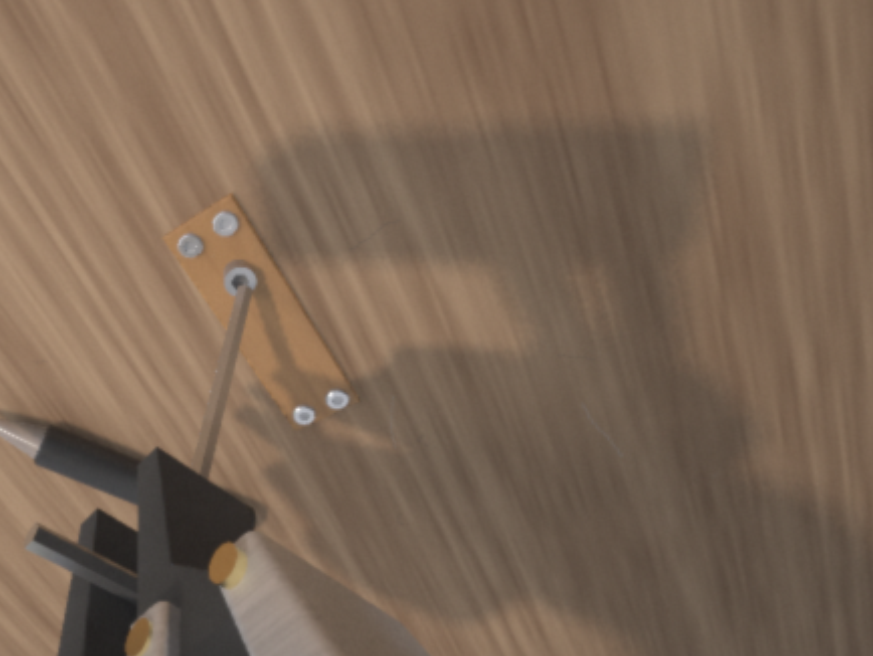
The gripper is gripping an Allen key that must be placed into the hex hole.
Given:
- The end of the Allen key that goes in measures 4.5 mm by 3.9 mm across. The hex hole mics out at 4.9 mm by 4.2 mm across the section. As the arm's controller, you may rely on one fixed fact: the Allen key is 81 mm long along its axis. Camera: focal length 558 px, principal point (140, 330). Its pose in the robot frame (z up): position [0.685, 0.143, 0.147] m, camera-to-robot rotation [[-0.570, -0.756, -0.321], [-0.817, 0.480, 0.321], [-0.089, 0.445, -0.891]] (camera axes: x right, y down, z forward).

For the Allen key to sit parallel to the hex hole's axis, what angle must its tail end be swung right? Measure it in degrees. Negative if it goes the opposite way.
17
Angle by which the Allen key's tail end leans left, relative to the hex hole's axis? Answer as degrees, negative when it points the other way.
17
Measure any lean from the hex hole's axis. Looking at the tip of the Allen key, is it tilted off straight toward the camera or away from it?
Toward
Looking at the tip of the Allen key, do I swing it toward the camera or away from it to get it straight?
Away
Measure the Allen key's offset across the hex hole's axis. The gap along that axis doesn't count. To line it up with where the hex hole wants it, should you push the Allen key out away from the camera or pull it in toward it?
Pull in
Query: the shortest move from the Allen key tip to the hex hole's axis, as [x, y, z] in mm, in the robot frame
[1.5, 0.4, 0.0]
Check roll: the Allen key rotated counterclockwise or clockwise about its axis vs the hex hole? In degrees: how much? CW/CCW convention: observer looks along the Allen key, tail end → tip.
Hard to tell from this view: probably between 6° counterclockwise and 36° counterclockwise. A closer look or another angle would help.
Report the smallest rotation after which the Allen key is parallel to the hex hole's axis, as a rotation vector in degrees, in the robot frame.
[23, 12, 0]
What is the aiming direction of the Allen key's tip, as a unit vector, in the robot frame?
[0.20, -0.39, -0.90]
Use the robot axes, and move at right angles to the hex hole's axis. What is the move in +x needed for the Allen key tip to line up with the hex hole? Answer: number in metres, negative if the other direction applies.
0.0015
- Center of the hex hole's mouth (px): (240, 282)
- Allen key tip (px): (245, 289)
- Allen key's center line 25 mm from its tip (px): (226, 364)
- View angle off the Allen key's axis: 45°
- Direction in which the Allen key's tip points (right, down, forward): [0.29, -0.74, 0.61]
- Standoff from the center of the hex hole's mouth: 0.0027 m
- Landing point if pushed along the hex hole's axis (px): (244, 285)
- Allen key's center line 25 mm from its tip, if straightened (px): (253, 333)
